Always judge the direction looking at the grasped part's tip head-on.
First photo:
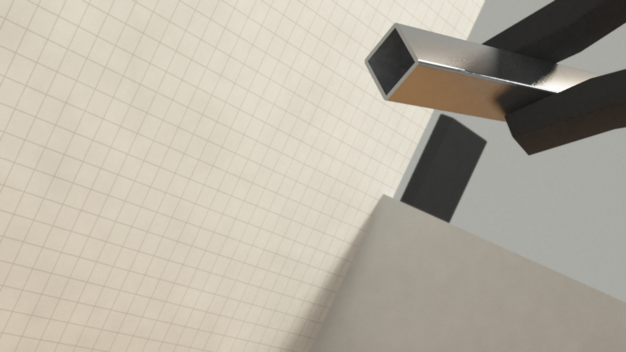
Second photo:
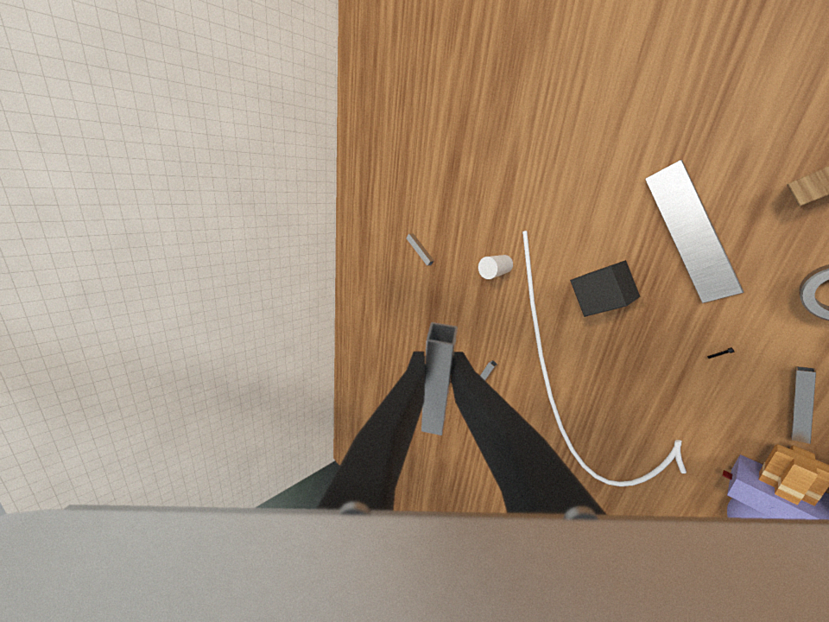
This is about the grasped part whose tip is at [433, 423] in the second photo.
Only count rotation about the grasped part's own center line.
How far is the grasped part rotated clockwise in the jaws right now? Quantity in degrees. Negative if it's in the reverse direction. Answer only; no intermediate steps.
-11.1
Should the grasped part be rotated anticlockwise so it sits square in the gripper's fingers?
No
